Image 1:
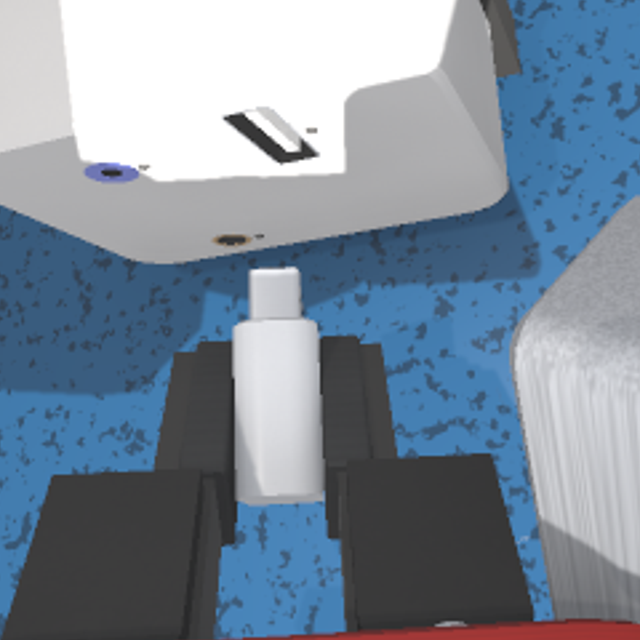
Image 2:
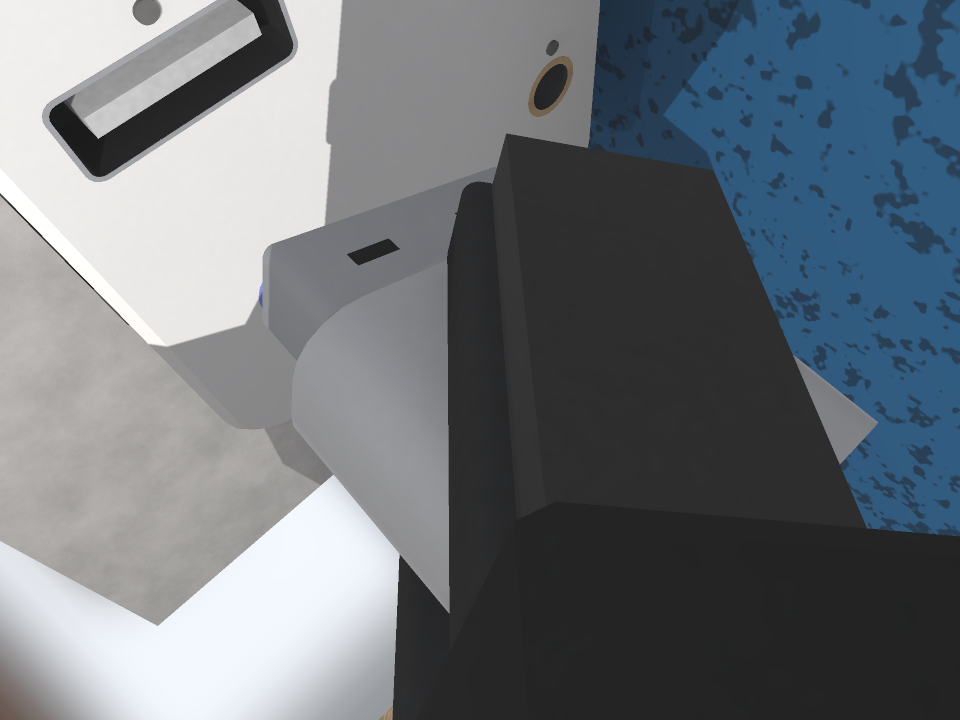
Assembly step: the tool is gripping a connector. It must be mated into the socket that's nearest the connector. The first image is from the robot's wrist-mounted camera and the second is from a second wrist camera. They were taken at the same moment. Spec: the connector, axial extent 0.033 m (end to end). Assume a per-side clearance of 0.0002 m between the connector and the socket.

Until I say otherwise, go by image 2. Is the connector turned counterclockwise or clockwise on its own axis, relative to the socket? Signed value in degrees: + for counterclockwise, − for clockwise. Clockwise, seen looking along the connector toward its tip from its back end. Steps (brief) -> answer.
Across its tip, its midline runs from (260, 288) to (488, 201)
Matched to the socket, that would run from (270, 325) to (492, 162)
So it's rolled about 22° clockwise
Answer: -22

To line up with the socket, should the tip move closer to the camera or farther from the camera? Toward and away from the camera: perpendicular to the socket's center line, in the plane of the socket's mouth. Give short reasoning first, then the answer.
Image 2: tip at (387, 239), socket at (182, 79)
Image 1: tip at (277, 287), socket at (273, 137)
Let g be the gap along the axis, d the offset away from image 2's camera, and s the offset downward in image 2
s ≈ -1.3 mm
In image 2 it looks 17.0 mm out along the axis: 0.62 g + 0.78 d + 0.01 s = 17.0
In image 1 it looks 23.7 mm out along the axis: 0.91 g + 0.28 d - 0.3 s = 23.7
Solving: g = 25.0 mm, d = 1.9 mm
Answer: closer

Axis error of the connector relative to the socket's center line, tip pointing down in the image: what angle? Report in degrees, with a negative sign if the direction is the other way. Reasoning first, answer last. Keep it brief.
Tip at (387, 239)
10 mm back along its center line: (474, 322)
If it were straight, that would be at (477, 320)
The difference has a component of 3.8 px down in the image
At about 14.37 px/mm, that's 3.8 / 14.37 = 0.3 mm
Its back end leans asin(0.3 / 10) = 2° that way, so its tip points up in the image
Answer: -2

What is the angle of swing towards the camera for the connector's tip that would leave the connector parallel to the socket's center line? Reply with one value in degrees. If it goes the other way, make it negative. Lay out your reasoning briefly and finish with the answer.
Tip at (387, 239)
10 mm back along its center line: (474, 322)
If it were straight, that would be at (477, 320)
The difference has a component of 0.6 px closer to the camera
At about 5.99 px/mm, that's 0.6 / 5.99 = 0.1 mm
Its back end leans asin(0.1 / 10) = 1° that way, so its tip points farther from the camera
Answer: 1
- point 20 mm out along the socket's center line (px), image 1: (278, 253)
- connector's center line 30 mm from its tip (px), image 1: (282, 480)
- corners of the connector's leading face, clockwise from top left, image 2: (260, 244), (498, 162), (479, 236), (260, 326)
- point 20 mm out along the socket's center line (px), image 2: (322, 206)
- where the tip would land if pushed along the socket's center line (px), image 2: (206, 80)
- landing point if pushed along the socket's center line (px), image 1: (271, 143)
